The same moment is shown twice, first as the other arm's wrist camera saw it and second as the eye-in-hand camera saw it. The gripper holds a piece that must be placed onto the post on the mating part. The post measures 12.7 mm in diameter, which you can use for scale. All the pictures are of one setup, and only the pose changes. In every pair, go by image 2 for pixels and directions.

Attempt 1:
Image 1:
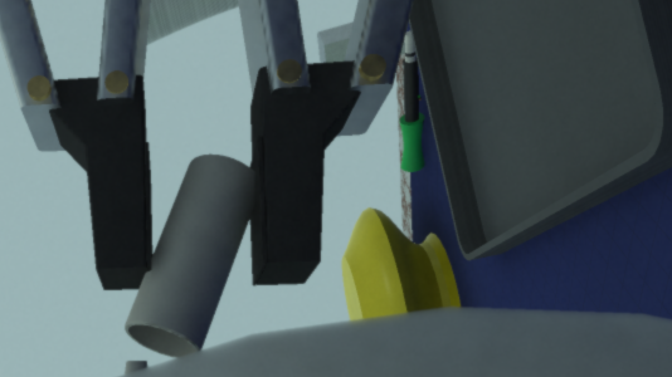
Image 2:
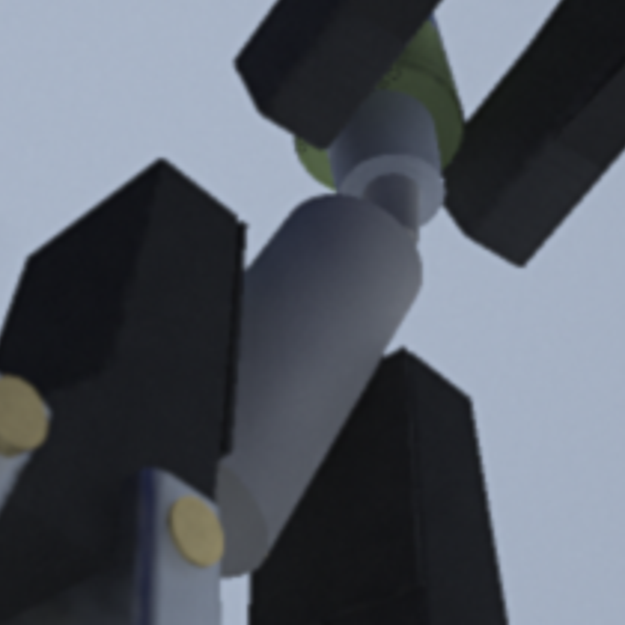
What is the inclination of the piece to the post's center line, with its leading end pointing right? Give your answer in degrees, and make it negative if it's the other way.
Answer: 25.6
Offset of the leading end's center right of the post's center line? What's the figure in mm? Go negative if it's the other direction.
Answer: -5
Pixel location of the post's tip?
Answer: (400, 241)

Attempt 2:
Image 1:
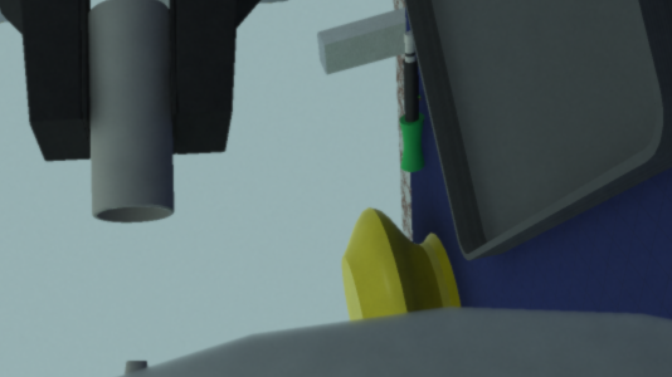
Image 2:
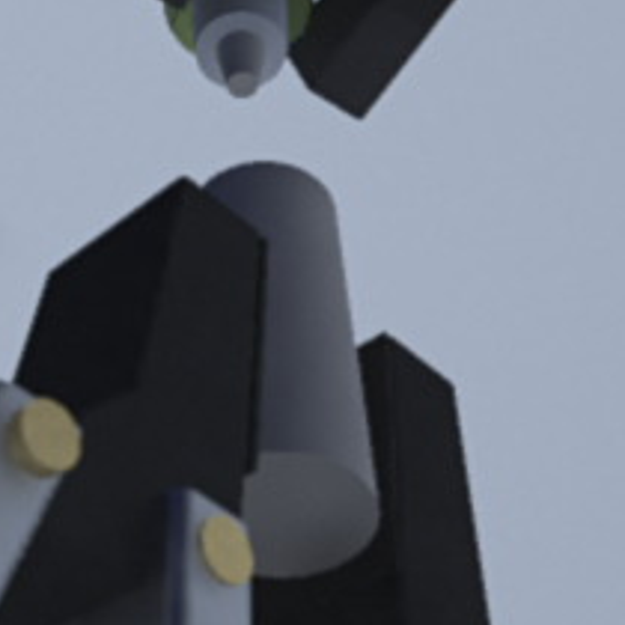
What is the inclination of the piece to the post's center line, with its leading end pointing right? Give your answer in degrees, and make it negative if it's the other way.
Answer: 0.0
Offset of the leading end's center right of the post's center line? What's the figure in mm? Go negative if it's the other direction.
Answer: 1
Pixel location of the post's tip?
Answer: (242, 85)
